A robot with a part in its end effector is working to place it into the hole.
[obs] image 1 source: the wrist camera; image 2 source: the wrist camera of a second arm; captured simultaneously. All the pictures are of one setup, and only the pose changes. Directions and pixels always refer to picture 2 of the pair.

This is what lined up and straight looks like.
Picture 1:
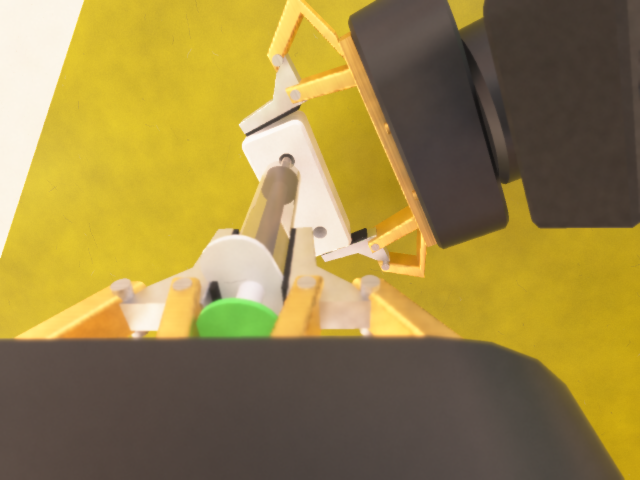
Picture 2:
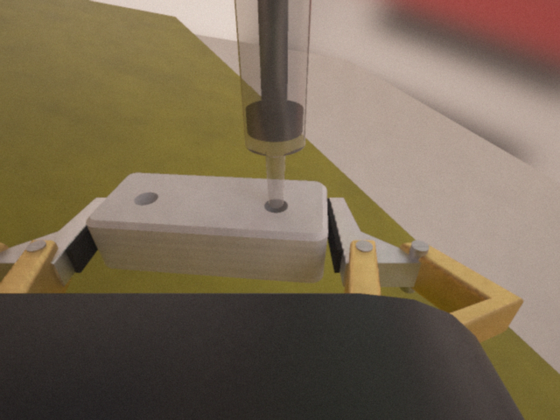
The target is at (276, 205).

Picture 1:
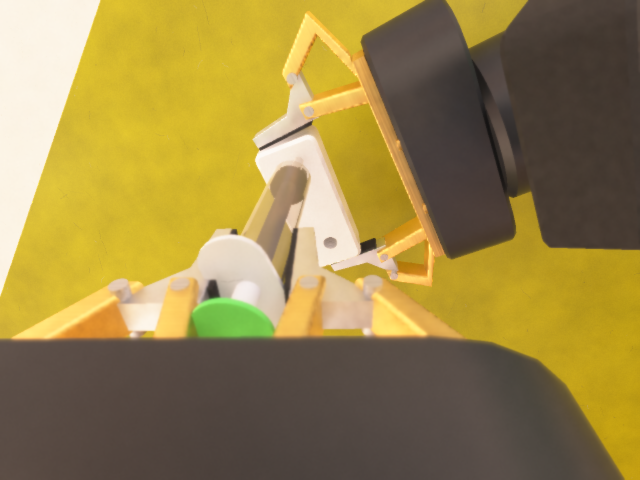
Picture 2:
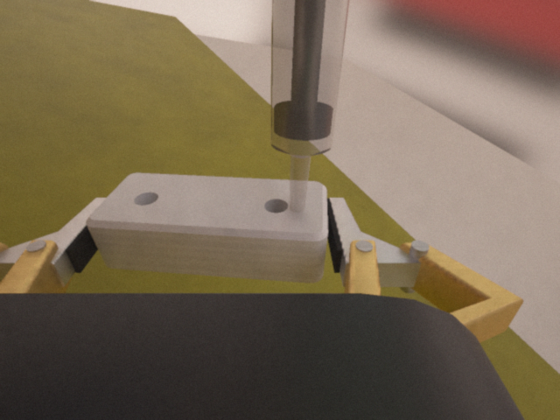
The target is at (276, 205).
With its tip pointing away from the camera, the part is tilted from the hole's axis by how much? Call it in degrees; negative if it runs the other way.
-3.8
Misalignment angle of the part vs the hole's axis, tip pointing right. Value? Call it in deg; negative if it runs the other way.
-1.6
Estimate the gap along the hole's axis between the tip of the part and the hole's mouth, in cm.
0.13 cm

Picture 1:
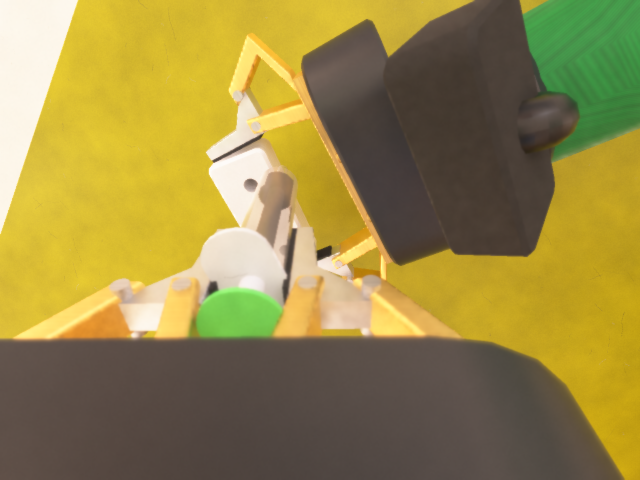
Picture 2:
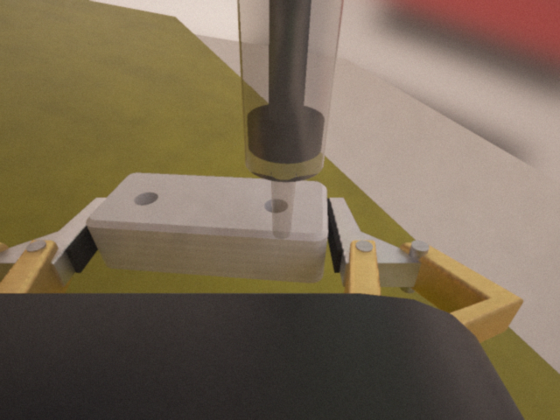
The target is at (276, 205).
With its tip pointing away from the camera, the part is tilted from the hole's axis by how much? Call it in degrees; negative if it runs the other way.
2.1
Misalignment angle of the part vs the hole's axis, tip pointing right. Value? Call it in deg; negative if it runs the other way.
-1.7
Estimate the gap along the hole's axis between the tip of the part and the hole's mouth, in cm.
0.61 cm

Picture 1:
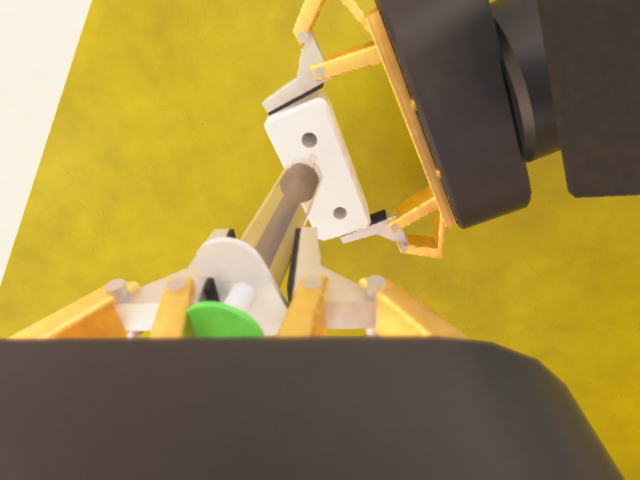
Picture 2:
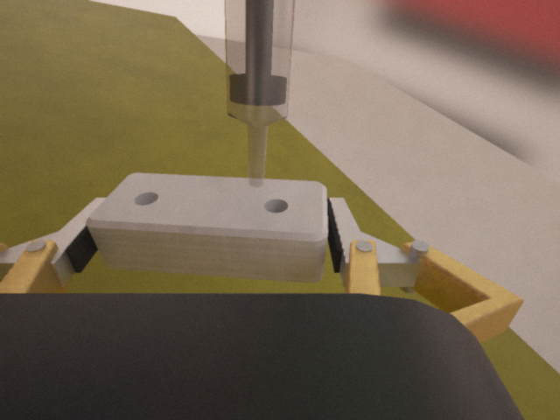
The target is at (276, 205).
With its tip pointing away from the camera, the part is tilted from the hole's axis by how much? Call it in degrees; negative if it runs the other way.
-8.3
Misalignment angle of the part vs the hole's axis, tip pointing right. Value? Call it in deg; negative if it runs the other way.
-3.7
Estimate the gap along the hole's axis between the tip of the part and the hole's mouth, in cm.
0.74 cm
